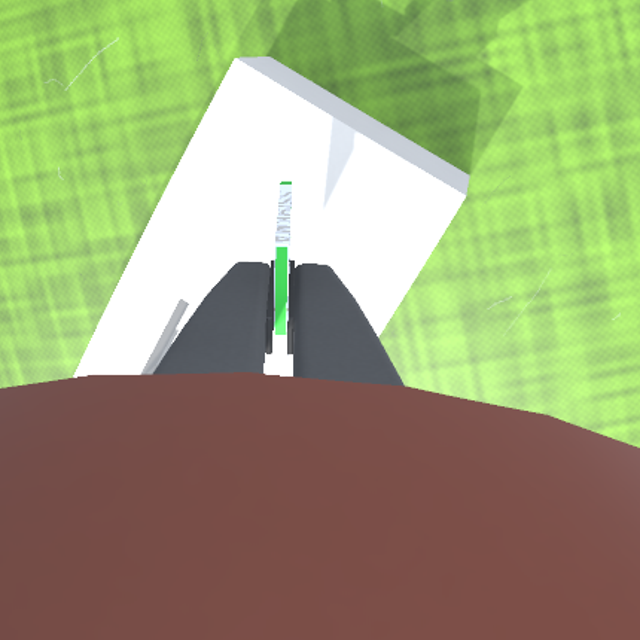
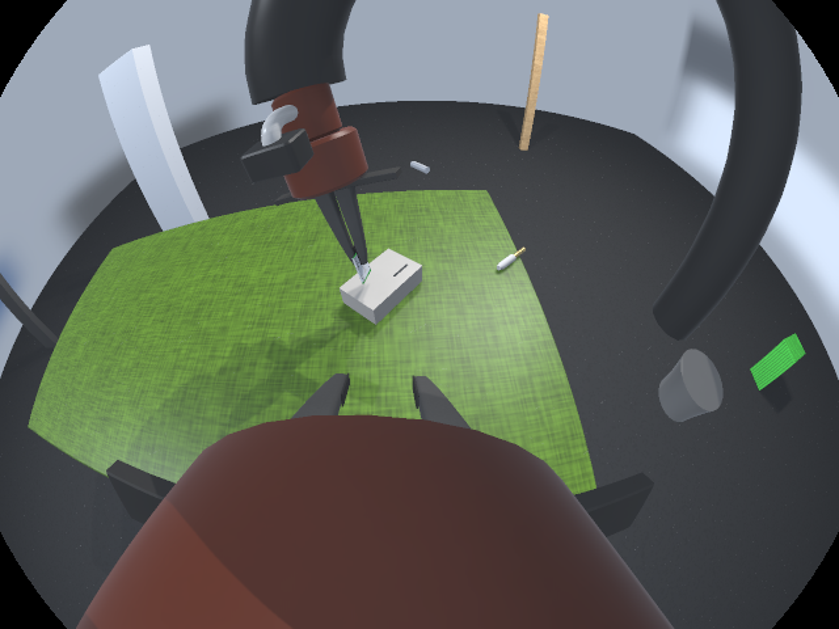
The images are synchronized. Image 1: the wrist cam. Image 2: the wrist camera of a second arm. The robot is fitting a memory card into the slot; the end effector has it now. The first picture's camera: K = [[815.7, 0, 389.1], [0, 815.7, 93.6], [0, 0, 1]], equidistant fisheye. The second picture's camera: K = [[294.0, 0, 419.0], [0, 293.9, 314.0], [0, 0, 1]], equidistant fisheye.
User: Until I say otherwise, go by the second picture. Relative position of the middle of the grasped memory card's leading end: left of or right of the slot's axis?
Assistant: Left
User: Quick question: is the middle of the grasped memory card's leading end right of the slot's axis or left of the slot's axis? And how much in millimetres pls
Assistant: Left, 38.3 mm
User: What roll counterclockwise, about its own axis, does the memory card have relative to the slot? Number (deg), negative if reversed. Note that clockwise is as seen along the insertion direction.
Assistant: 26.7
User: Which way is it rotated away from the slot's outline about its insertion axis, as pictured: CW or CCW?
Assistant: CCW
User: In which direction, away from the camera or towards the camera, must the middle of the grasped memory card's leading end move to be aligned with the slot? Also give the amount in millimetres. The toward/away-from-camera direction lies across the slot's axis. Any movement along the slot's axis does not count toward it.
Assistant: Away, 17.9 mm
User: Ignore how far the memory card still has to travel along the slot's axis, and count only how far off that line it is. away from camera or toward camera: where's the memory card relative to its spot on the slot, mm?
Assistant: toward camera, 17.9 mm
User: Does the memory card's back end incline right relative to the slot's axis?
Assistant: No
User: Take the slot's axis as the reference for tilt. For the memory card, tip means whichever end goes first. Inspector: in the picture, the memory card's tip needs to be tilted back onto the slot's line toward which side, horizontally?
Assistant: Left
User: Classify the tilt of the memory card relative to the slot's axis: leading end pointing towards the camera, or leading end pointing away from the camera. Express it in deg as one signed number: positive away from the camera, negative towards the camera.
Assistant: -10.8
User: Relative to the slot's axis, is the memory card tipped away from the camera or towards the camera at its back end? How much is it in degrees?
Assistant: Away, 10.8 degrees
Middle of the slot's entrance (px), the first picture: (162,346)
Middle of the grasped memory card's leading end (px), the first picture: (284,243)
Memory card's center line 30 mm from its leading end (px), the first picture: (281,314)
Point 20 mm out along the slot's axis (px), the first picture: (124,380)
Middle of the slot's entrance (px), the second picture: (400,270)
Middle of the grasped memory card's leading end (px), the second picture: (366,276)
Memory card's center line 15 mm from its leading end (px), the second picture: (362,265)
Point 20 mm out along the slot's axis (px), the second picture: (400,257)
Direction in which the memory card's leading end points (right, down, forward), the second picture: [0.21, 0.71, 0.67]
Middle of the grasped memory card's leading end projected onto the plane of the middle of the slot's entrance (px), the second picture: (368,285)
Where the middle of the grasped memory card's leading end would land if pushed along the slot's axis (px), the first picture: (301,227)
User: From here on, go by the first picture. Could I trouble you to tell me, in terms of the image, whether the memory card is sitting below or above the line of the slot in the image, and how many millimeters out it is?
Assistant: Above, 28.0 mm
